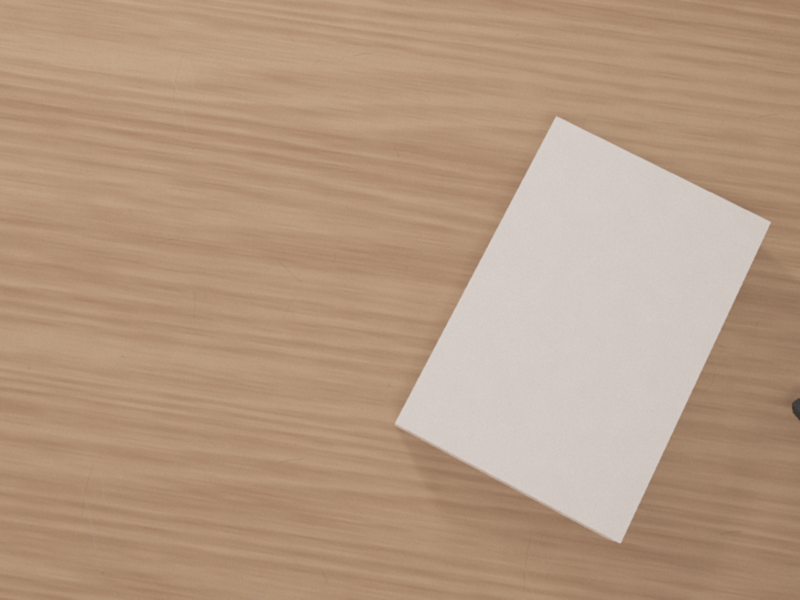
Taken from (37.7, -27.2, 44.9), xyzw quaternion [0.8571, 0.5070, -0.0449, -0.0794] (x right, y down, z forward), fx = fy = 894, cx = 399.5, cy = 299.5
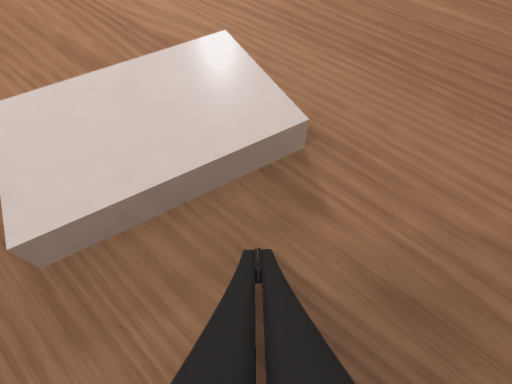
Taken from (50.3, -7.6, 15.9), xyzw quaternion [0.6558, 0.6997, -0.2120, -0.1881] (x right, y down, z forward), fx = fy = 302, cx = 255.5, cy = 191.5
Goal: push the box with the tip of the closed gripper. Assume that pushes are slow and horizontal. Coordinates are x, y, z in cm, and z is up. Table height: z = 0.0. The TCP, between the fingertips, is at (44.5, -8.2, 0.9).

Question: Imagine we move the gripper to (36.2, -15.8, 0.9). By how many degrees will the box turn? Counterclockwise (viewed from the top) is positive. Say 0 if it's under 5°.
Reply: 0
